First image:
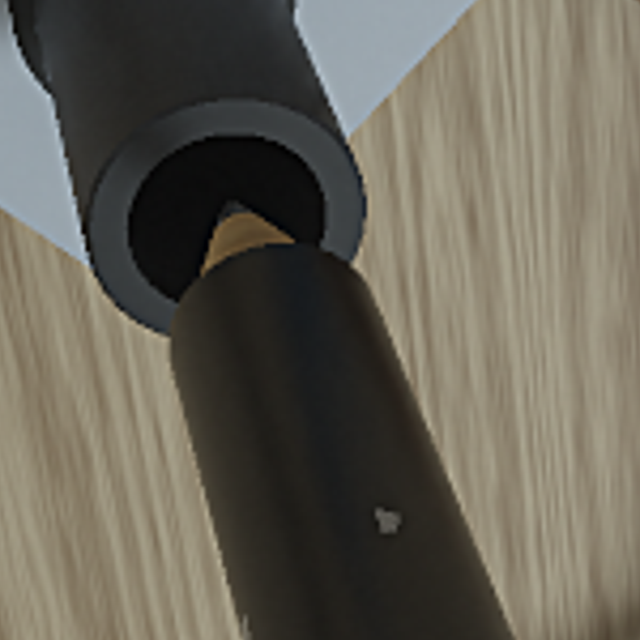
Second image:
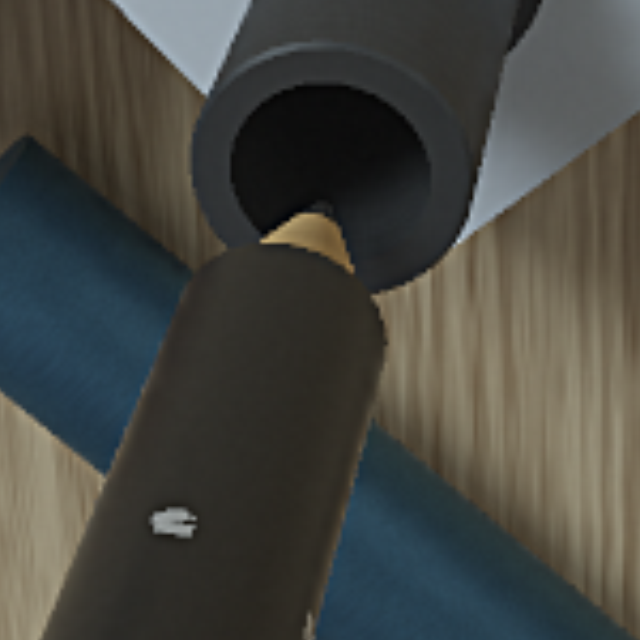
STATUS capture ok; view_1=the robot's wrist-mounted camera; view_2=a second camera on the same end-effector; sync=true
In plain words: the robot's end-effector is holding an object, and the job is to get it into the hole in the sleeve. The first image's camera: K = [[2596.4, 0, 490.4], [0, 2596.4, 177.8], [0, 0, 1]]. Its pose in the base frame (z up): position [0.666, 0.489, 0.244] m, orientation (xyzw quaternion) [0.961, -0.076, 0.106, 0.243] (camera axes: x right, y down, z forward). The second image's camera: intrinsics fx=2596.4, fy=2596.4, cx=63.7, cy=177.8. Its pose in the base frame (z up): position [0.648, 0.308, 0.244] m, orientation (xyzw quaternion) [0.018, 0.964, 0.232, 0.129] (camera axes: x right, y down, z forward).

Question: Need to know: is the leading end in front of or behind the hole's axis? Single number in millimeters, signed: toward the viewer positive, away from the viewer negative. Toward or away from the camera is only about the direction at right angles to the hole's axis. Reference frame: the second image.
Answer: -2.0

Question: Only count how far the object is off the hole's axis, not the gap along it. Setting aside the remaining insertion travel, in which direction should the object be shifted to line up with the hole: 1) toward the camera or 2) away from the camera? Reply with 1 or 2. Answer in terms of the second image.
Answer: 1
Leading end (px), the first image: (232,210)
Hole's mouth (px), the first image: (227,224)
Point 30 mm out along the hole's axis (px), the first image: (298,440)
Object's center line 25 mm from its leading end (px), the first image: (291,386)
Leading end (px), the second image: (322,210)
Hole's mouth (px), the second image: (329,174)
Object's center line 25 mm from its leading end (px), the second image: (263,386)
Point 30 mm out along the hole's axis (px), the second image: (258,386)
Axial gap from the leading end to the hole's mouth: 1.8 mm
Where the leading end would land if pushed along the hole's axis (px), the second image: (326,199)
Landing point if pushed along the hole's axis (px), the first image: (228,199)

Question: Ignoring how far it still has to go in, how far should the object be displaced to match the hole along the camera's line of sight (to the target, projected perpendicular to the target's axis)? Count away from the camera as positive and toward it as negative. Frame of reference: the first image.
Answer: +2.0 mm

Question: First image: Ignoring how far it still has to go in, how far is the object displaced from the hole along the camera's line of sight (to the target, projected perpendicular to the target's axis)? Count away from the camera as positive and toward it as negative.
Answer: -2.0 mm

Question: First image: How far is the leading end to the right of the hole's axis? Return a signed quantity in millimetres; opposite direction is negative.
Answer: 0.6

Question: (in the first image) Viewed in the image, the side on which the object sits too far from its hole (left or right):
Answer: Right
